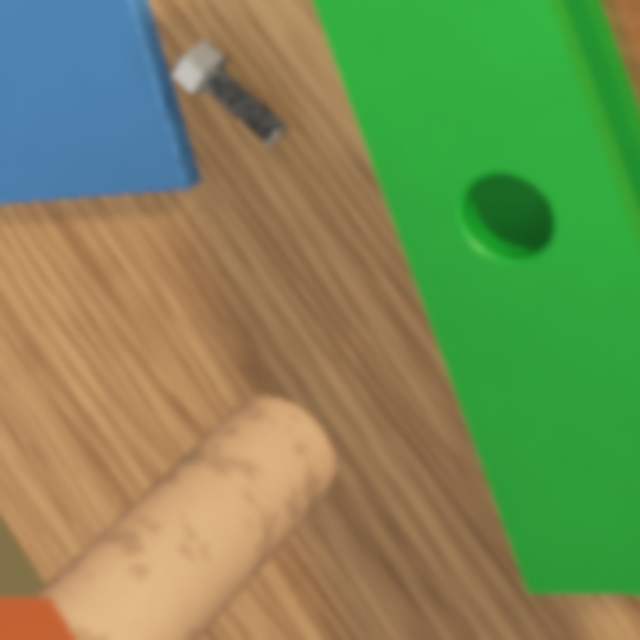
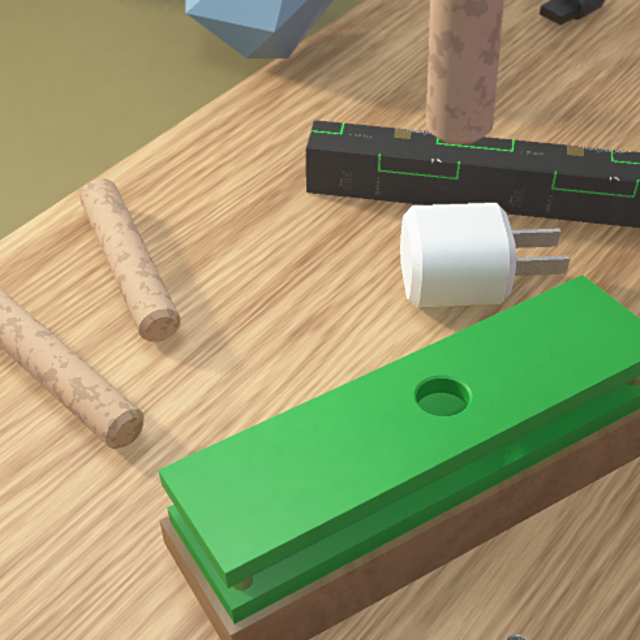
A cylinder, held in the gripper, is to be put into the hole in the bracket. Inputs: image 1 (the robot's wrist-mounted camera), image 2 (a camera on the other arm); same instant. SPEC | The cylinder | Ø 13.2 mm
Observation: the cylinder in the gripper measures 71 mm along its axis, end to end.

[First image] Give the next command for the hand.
It's lined up and straight, so slide it straight in.
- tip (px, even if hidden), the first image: (286, 444)
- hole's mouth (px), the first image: (505, 218)
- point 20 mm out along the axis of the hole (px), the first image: (458, 266)
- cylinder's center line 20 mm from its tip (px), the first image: (201, 531)
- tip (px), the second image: (459, 131)
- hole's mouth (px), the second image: (442, 395)
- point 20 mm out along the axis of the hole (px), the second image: (446, 336)
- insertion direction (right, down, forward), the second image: [0.04, 0.72, 0.69]
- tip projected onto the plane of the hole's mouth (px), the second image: (443, 395)
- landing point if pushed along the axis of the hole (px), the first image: (505, 218)
